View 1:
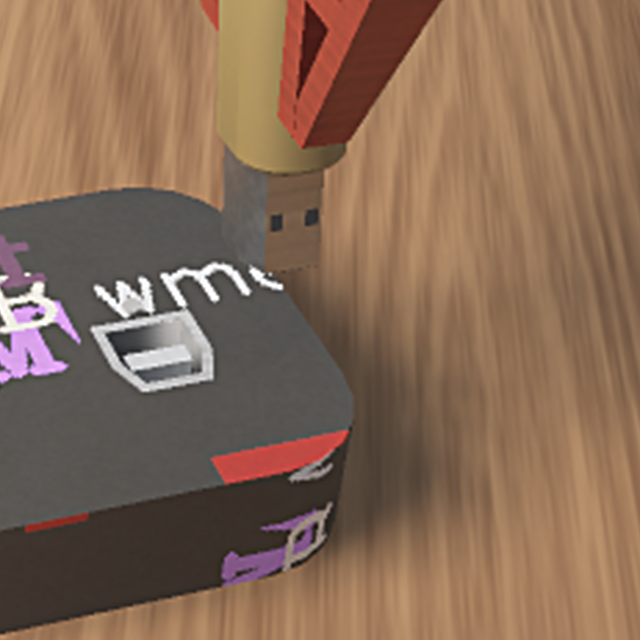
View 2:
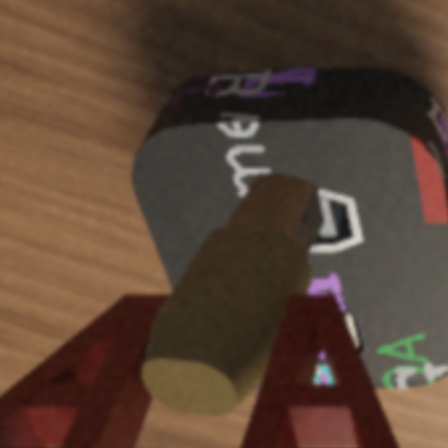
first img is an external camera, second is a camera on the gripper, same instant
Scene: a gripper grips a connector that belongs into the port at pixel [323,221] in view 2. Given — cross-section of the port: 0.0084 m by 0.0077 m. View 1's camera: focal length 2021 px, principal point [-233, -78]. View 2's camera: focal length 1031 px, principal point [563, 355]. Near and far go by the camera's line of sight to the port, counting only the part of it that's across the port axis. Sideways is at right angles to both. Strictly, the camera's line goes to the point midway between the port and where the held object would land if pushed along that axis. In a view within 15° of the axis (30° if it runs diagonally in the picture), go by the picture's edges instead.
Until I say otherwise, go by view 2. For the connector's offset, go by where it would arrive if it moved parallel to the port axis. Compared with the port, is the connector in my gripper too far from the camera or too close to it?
It's too close to the camera.
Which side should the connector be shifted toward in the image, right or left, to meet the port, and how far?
Right, 4.4 mm
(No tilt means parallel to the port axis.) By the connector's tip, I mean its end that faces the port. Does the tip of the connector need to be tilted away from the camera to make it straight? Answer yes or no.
yes
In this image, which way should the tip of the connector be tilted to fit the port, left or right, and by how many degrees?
Left, 7.0 degrees
